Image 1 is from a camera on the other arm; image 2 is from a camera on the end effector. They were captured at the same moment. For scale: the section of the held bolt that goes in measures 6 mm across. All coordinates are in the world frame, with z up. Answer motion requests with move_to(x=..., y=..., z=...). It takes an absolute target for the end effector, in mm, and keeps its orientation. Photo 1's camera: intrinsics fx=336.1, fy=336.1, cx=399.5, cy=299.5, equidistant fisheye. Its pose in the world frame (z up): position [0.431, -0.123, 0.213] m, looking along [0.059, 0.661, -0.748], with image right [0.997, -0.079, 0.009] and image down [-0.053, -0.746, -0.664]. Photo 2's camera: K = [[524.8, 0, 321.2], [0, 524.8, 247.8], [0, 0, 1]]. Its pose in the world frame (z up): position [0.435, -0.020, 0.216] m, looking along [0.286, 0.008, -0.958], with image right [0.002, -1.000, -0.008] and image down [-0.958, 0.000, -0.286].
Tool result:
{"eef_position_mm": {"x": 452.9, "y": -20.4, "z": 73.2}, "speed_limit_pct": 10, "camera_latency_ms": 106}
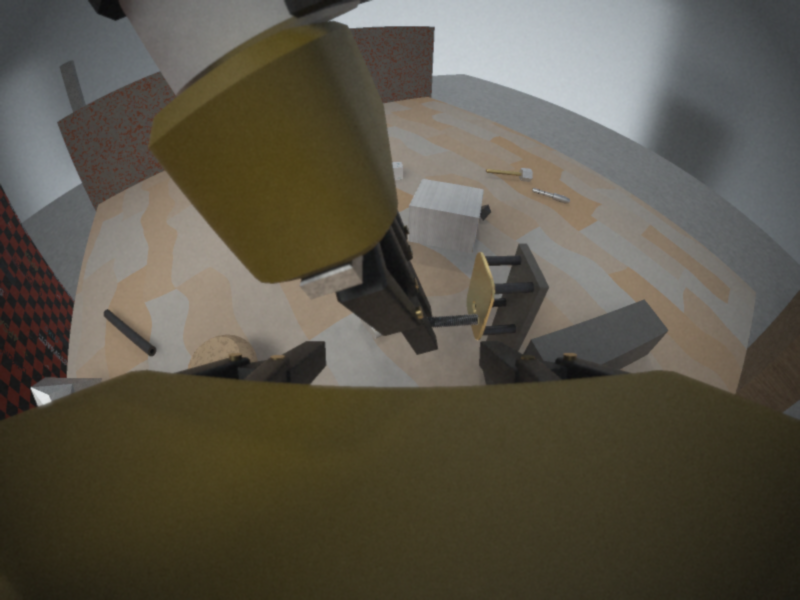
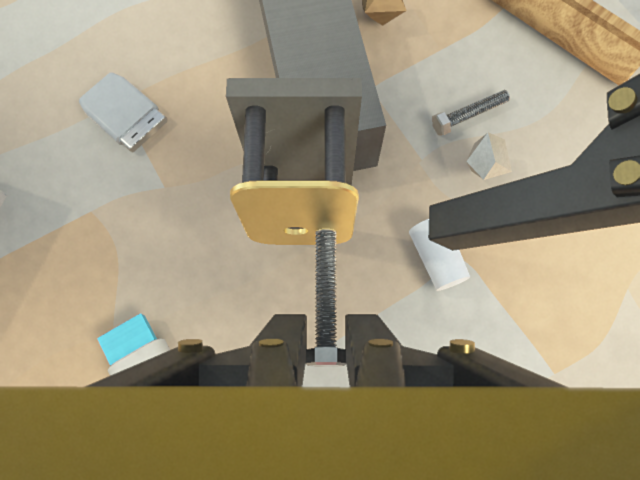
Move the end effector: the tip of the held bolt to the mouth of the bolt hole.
move_to(x=453.0, y=-12.1, z=73.4)
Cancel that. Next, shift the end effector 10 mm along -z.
move_to(x=452.9, y=-20.4, z=63.2)
